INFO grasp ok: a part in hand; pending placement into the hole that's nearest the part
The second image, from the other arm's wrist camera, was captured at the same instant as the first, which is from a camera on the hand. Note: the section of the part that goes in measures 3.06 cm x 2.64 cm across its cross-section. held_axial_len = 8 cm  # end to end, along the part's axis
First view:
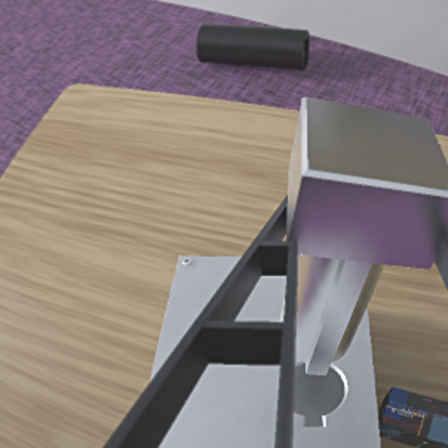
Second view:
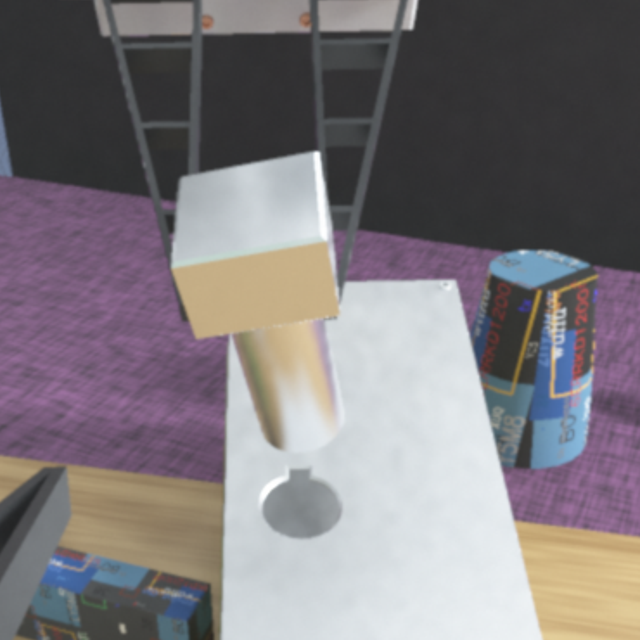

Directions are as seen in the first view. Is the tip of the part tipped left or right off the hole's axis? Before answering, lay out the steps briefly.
Tip at x=314, y=334
50 mm back along its center line: x=348, y=231
If it were straight, that would be at x=315, y=232
The difference has a component of 33.3 px right
At about 3.57 px/mm, that's 33.3 / 3.57 = 9.3 mm
Its back end leans asin(9.3 / 50) = 11° that way, so its tip points left
Answer: left
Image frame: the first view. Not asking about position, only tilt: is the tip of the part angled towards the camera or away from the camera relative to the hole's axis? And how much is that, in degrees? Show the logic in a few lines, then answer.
If it were straight, the part would be seen about 34° from end-on
It's seen about 37° from end-on
Its back end leans 37 - 34 = 3° away from the camera, so its tip points towards the camera
Answer: towards, 3 degrees
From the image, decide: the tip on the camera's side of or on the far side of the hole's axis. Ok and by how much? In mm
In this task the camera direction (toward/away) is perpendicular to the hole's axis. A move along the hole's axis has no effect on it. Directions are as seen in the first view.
0.0 mm
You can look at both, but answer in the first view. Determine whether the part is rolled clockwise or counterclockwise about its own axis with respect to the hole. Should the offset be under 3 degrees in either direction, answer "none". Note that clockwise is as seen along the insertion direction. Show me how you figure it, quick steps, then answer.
Across its tip, its midline runs from x=280, y=330 to x=348, y=337
Matched to the hole, that would run from x=280, y=330 to x=348, y=337
So it's rolled about 0°
Answer: none
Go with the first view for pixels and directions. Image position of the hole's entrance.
x=313, y=387
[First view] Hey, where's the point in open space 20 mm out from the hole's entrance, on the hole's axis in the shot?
x=313, y=364
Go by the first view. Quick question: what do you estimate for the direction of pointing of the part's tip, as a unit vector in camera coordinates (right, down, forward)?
[-0.17, 0.78, 0.60]
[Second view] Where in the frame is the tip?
x=302, y=421
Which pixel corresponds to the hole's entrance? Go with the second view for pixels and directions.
x=300, y=505
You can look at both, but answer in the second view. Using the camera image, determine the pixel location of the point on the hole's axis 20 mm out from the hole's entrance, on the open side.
x=301, y=467
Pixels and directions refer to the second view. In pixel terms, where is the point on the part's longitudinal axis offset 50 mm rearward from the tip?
x=271, y=299
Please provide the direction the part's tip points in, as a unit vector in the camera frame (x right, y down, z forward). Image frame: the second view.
[0.20, 0.62, 0.76]
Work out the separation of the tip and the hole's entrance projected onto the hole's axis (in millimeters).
41.5 mm
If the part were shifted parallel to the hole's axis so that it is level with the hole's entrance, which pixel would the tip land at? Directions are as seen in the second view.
x=300, y=505
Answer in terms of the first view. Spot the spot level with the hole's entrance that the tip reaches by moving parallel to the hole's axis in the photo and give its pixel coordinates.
x=313, y=387
